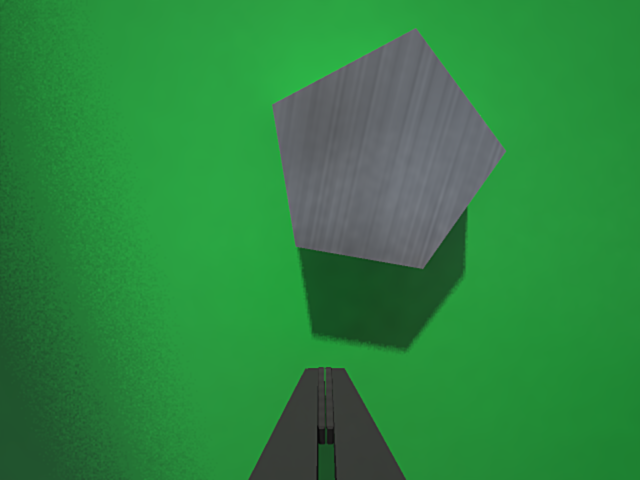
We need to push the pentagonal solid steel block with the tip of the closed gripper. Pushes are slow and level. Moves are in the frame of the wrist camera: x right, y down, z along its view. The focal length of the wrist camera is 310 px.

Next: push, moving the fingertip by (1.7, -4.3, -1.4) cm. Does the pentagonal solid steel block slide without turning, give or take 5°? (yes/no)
no

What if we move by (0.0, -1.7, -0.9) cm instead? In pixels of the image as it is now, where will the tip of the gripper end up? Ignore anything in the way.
(325, 323)

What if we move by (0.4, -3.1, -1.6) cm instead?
(343, 272)
